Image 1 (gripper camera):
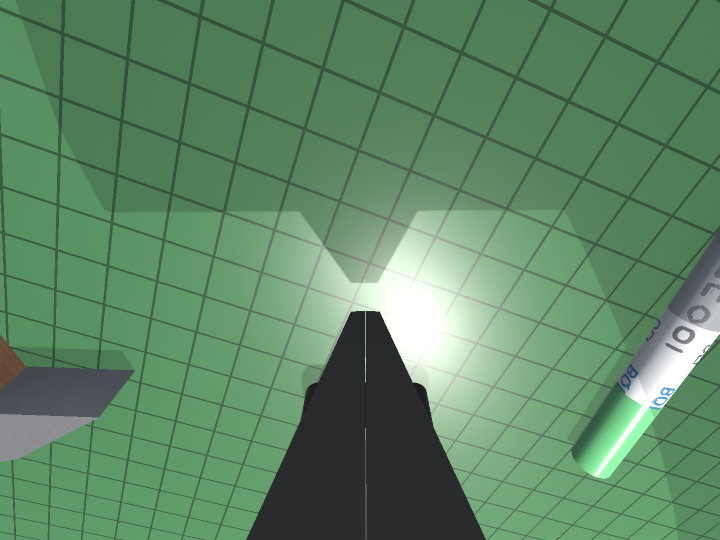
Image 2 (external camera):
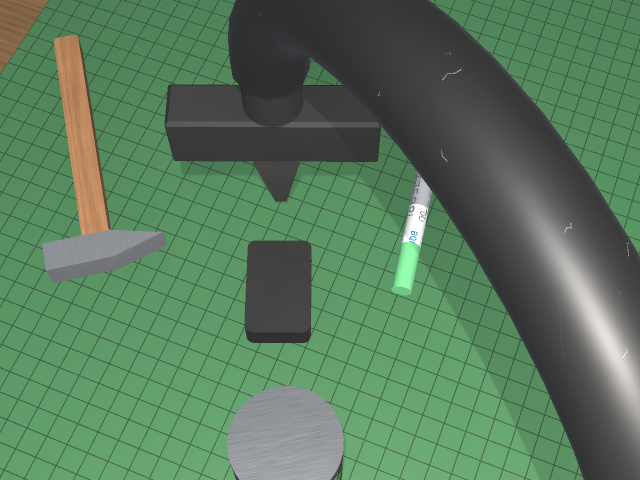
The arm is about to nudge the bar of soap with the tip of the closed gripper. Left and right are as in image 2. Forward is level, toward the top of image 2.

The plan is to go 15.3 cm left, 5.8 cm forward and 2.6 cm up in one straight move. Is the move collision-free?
Yes
